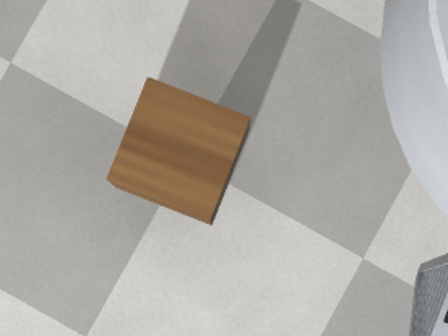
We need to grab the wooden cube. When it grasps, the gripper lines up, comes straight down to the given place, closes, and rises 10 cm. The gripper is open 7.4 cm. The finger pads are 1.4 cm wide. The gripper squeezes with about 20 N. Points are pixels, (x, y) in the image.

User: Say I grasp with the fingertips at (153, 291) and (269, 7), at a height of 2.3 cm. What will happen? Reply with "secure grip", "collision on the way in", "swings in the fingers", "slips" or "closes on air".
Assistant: secure grip
